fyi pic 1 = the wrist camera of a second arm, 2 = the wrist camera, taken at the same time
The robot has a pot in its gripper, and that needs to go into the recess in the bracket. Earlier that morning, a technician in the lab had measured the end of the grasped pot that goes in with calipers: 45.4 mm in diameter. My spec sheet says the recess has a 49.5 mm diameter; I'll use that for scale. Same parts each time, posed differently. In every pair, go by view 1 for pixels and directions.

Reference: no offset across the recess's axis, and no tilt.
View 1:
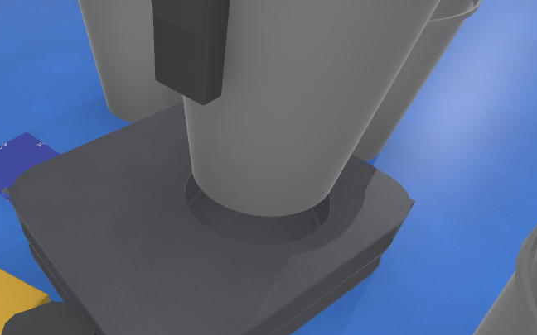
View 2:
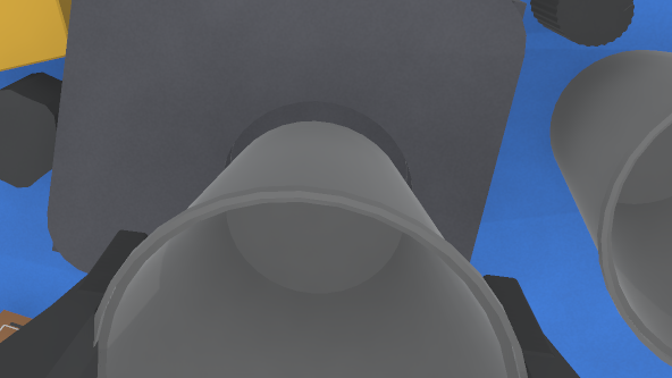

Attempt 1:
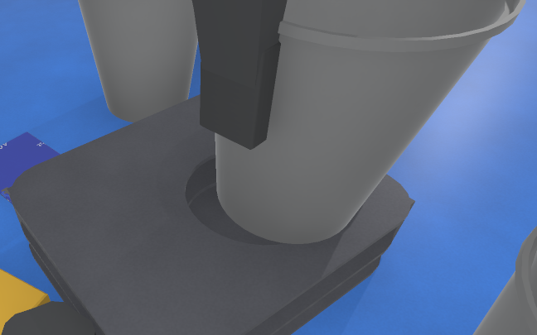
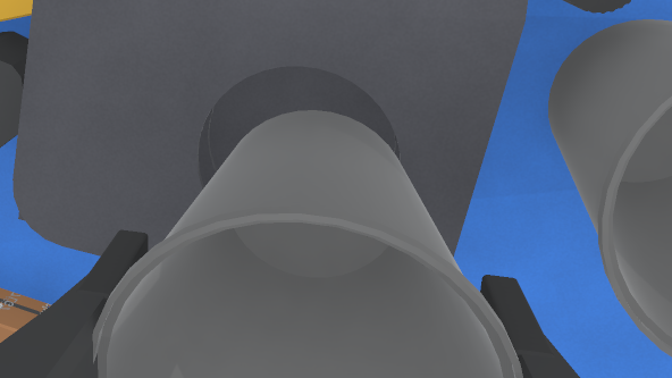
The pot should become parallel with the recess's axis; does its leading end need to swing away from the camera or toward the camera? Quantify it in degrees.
Toward, 1°

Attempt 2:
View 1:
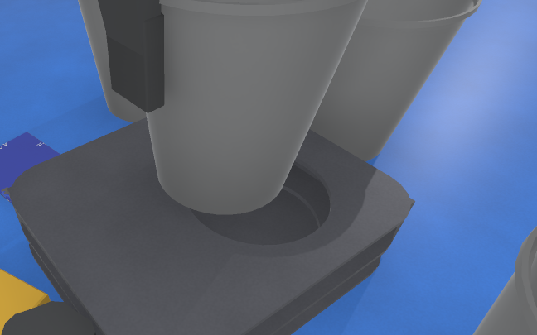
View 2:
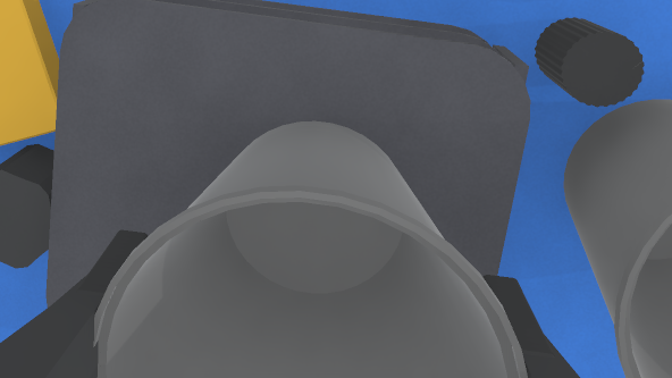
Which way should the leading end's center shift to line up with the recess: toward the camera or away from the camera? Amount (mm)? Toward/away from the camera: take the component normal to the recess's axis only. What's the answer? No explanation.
Toward, 7.9 mm
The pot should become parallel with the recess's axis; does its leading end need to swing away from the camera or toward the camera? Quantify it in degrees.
Away, 1°
